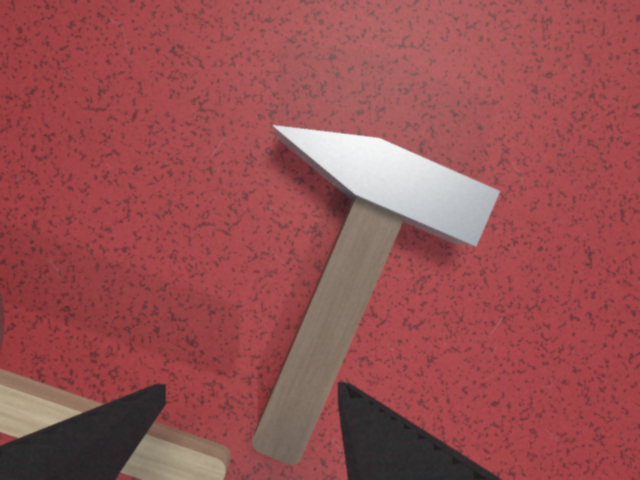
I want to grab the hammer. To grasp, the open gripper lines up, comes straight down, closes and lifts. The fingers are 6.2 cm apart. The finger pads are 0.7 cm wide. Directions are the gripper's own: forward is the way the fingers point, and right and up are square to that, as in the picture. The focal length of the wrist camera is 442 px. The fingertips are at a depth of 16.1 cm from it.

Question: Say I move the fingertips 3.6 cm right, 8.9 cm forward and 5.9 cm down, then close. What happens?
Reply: A finger hits the hammer on the way in.

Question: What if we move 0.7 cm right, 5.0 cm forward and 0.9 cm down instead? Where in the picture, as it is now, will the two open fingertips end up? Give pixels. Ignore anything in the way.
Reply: (215, 374) and (346, 373)

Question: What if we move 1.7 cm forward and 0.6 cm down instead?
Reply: (179, 394) and (334, 392)
